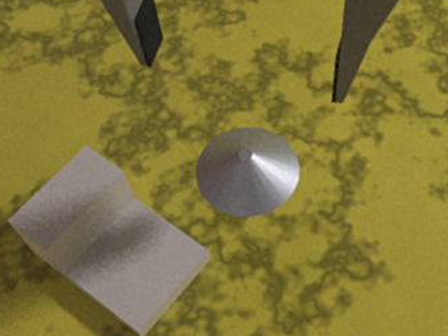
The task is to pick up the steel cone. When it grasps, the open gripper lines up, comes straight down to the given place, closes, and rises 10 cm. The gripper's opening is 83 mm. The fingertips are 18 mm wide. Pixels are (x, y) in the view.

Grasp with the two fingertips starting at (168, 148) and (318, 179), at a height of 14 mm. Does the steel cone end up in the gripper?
No.
